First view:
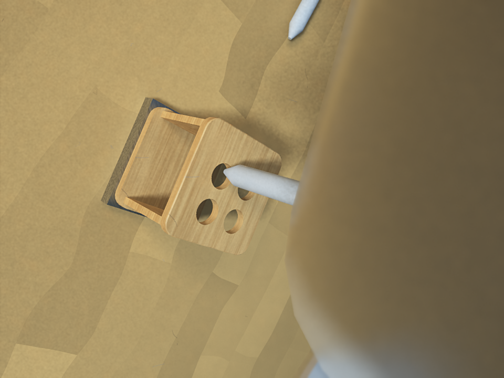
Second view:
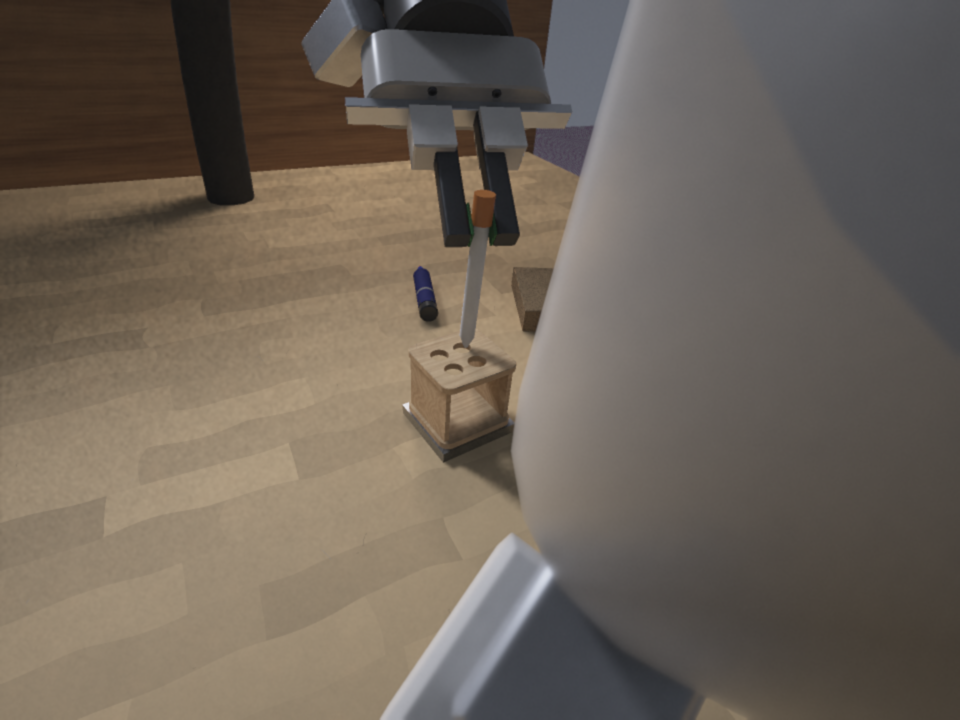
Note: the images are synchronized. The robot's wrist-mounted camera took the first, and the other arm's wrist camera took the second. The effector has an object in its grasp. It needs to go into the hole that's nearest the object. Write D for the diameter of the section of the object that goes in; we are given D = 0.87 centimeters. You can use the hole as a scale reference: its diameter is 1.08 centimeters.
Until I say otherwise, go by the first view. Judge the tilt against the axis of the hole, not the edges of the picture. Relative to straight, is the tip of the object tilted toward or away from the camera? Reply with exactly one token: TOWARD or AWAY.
TOWARD
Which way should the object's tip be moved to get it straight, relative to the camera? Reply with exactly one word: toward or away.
away
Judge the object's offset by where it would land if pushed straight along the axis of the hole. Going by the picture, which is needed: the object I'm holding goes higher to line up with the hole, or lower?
lower
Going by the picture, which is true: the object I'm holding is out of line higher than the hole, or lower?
higher
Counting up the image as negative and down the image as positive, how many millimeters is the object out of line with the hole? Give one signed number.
-2.2 mm
